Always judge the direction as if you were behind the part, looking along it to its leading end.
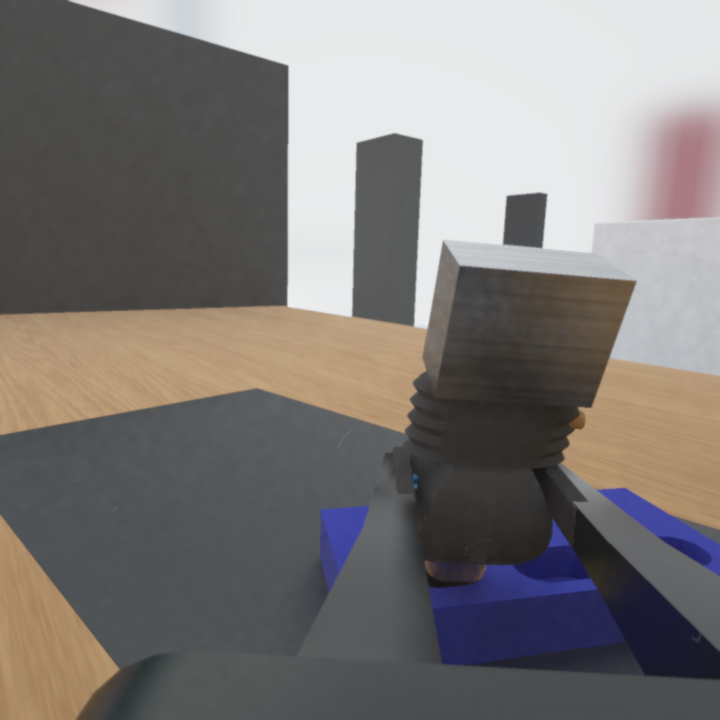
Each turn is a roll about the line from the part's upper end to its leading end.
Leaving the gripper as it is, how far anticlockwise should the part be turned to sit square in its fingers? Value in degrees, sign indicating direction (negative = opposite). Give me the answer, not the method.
-5
